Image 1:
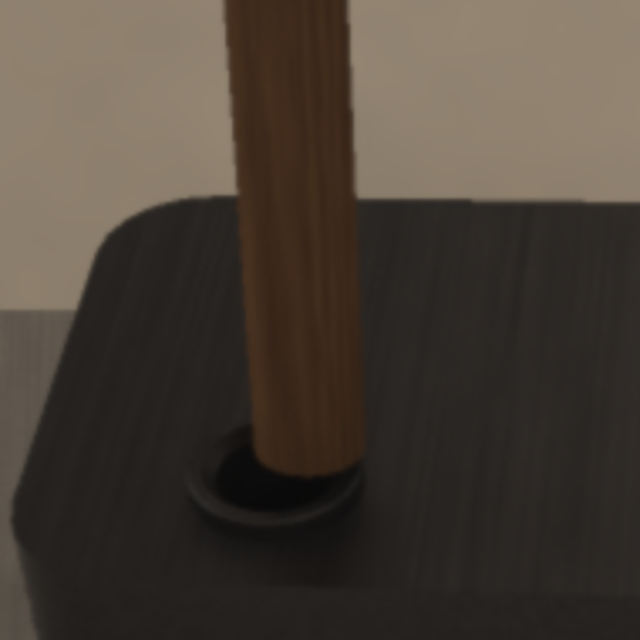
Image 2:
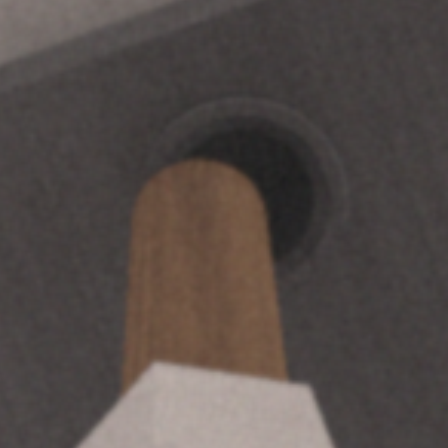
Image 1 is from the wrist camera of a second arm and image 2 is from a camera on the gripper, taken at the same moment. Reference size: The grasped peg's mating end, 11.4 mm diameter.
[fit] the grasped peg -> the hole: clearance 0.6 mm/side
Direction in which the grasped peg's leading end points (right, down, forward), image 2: [-0.02, -0.31, 0.95]

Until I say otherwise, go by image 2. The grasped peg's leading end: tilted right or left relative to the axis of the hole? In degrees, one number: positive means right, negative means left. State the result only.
-1
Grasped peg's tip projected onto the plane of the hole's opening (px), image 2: (199, 219)
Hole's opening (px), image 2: (242, 202)
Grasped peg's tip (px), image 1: (310, 446)

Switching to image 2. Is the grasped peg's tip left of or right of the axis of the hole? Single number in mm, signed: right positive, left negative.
-3.7

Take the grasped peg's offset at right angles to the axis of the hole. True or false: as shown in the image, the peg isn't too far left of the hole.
False
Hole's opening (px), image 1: (274, 464)
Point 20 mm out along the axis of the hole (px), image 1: (254, 305)

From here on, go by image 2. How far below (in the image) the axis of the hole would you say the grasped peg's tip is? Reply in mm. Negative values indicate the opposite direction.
1.5

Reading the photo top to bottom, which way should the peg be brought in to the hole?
Toward the top
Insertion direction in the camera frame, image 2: [0.01, -0.19, 0.98]
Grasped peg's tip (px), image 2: (199, 223)

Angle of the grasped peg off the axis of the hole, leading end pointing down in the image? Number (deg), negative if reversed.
-8

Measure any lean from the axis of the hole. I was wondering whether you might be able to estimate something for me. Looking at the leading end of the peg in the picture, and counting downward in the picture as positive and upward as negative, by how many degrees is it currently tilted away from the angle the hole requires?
-8°
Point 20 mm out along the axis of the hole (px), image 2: (243, 245)
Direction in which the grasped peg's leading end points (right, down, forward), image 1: [0.01, 0.78, 0.62]
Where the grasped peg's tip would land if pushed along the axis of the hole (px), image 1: (312, 465)
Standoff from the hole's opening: 2.4 mm

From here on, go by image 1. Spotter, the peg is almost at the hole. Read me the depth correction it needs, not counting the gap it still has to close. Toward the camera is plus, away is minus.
-0.7 mm

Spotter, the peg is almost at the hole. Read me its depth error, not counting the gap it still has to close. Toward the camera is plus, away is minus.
+0.7 mm
